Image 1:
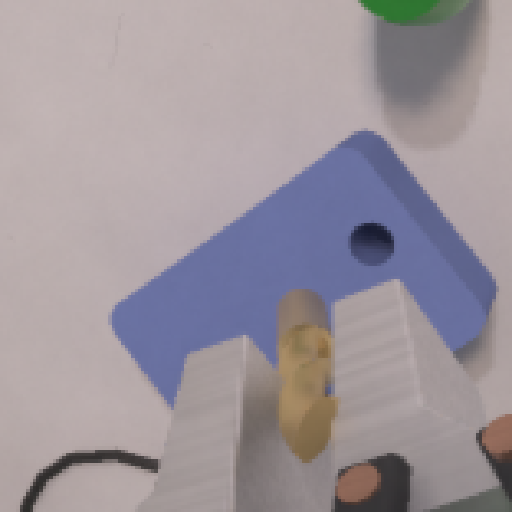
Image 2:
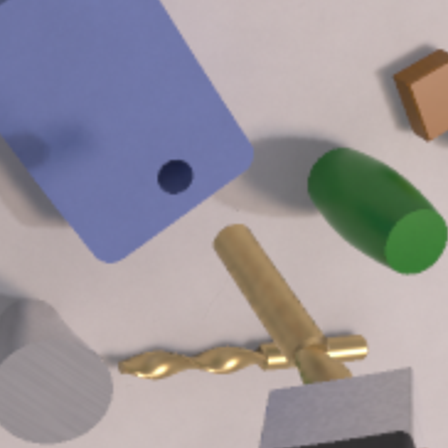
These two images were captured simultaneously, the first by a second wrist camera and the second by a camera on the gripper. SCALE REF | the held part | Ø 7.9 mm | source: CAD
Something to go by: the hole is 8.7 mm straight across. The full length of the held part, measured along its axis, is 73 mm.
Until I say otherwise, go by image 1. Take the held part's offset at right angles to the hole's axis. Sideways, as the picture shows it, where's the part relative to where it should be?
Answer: Too far left
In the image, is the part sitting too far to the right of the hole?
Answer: No
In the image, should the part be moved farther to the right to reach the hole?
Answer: Yes
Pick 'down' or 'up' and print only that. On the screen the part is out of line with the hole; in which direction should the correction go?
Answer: up
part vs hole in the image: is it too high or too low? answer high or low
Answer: low
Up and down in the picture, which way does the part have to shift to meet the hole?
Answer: Up
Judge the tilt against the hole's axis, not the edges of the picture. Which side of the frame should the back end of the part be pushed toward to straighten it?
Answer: Left
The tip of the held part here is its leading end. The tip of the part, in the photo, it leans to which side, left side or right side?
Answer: left
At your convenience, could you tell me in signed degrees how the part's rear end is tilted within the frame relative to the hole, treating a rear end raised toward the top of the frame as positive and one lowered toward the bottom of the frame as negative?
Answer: +7°
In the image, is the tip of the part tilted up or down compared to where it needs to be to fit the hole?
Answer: down
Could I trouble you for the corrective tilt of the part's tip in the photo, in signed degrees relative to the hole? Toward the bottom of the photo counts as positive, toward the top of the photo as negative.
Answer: -7°
